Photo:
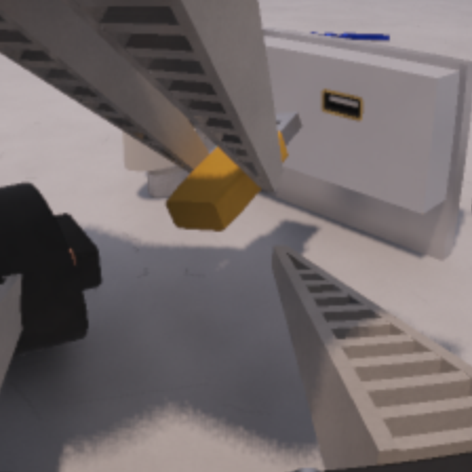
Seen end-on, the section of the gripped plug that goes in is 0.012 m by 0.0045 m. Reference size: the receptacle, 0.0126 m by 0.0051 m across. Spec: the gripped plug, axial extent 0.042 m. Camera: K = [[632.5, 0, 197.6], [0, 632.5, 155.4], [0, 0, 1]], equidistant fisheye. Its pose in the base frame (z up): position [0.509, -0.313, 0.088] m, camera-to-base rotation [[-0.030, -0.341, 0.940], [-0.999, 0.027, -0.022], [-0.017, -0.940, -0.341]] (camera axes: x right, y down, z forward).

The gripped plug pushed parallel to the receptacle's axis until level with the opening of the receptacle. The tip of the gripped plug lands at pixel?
(322, 107)

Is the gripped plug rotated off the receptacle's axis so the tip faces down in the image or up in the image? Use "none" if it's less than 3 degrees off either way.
Up

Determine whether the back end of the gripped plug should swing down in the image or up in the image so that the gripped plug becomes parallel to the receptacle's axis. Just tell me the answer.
Up

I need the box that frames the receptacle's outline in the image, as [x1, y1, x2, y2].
[323, 91, 361, 118]

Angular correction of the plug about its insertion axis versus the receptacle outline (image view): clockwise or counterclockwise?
clockwise

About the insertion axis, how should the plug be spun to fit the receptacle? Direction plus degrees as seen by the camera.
CW 11°

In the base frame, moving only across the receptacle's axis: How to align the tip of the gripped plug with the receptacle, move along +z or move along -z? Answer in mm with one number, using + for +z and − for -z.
2

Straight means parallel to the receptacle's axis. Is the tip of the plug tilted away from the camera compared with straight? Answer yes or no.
yes

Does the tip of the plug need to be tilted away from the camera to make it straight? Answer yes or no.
no

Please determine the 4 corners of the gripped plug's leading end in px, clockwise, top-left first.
(259, 114), (298, 111), (303, 126), (264, 128)

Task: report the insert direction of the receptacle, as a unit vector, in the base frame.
[0.64, -0.77, 0.00]

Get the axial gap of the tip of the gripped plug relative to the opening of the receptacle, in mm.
18 mm

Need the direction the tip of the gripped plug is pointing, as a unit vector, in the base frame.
[0.79, -0.56, 0.26]

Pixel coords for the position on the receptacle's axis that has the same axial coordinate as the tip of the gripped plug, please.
(300, 117)

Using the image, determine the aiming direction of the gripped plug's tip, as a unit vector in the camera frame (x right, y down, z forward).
[0.53, -0.53, 0.66]

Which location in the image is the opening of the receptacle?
(341, 104)

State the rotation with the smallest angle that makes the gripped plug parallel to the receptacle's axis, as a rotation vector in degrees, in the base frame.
[12, 10, -14]

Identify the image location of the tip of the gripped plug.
(280, 120)

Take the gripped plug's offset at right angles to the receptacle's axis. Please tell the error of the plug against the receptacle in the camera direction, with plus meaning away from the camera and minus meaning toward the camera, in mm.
+7 mm

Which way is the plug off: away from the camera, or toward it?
away

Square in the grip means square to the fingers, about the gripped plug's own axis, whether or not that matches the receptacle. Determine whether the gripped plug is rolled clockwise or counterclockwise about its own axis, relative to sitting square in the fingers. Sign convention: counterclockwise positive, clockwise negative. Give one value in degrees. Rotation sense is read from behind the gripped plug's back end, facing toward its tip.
11

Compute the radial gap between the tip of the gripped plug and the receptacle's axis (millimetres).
7 mm
